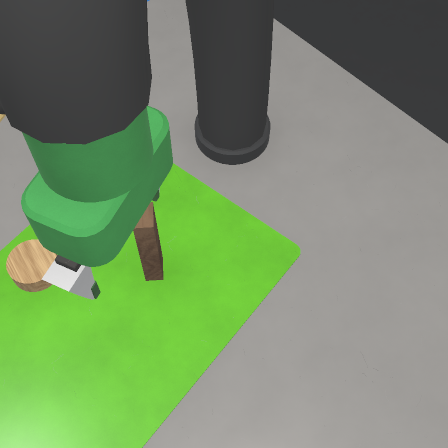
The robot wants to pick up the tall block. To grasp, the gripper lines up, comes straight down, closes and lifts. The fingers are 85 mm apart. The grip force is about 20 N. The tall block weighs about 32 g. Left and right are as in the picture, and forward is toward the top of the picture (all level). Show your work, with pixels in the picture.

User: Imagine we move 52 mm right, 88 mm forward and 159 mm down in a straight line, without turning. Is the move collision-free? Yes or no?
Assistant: Path of the gripper's tip: (121, 241) to (199, 242)
Height above the table: 169 mm to 10 mm
After 140 mm, the body of the gripper hits the tall block at (153, 227).
Answer: No
